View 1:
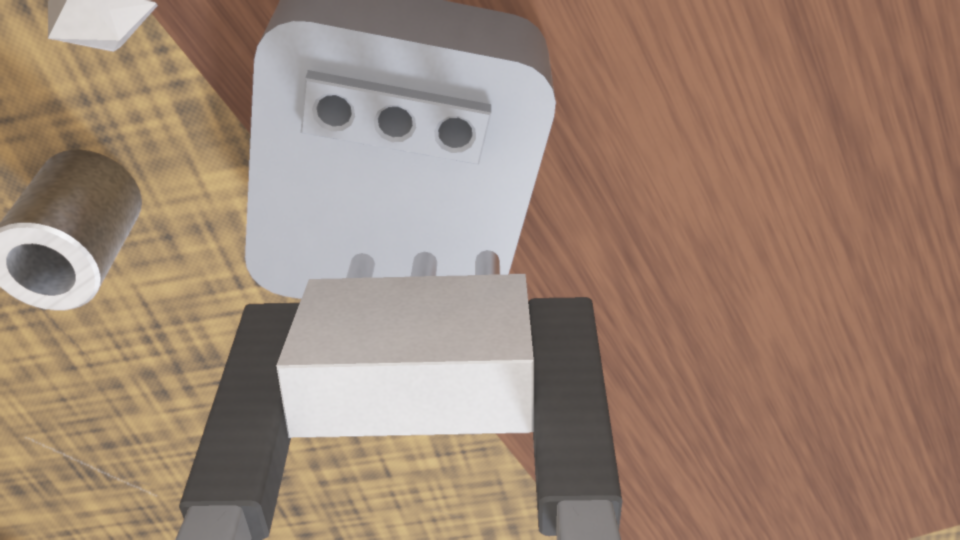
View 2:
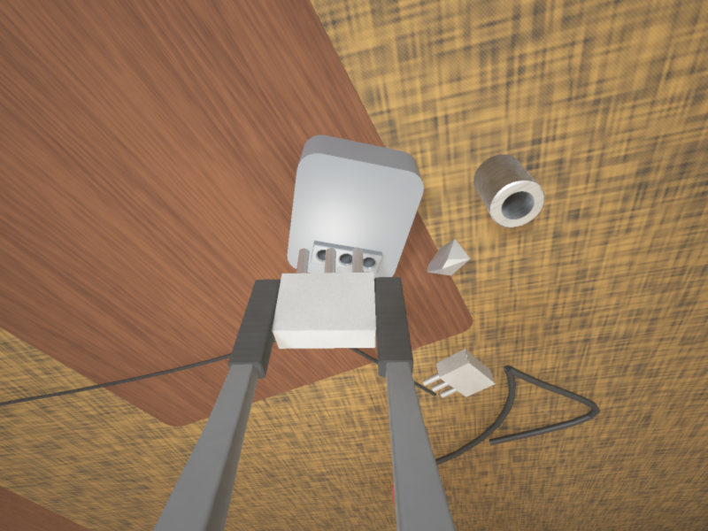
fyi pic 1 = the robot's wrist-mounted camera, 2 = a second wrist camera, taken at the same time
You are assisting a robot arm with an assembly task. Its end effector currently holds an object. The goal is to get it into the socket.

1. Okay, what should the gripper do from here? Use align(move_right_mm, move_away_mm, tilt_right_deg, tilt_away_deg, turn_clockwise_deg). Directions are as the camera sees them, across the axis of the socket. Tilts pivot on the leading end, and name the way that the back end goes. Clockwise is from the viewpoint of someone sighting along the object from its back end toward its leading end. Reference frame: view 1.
align(-9.0, -18.3, 2, 11, 13)
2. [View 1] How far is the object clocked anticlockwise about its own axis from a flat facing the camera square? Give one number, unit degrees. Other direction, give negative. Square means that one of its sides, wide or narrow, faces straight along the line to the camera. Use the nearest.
10
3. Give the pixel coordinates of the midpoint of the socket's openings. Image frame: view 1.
(394, 123)
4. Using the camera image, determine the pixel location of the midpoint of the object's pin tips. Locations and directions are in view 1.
(425, 262)
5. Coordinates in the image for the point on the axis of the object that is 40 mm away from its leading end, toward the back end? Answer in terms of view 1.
(409, 383)
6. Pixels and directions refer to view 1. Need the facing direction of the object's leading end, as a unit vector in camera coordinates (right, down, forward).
[0.00, -0.46, 0.89]
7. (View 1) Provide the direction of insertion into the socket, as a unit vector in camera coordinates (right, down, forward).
[0.00, -0.62, 0.78]
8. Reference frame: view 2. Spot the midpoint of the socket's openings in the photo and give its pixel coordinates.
(346, 259)
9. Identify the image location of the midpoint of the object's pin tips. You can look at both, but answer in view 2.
(331, 251)
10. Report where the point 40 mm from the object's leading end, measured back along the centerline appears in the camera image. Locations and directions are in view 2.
(326, 329)
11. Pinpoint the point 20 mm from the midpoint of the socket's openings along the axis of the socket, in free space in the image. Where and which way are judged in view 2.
(345, 285)
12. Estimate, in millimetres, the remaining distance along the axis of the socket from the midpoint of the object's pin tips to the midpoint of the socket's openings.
19.3 mm
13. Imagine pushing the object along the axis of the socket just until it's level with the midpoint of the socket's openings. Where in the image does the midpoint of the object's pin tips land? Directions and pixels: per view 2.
(333, 228)
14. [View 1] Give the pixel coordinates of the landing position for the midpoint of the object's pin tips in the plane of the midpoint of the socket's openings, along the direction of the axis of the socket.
(430, 206)
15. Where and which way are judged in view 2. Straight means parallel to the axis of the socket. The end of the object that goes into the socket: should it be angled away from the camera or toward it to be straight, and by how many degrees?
Away from the camera, 11°
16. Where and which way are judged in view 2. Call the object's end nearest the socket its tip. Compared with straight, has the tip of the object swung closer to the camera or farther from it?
closer
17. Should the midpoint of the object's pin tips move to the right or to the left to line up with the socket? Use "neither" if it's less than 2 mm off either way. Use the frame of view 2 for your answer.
right
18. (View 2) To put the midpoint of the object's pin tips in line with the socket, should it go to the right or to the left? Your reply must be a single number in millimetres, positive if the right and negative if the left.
7.6
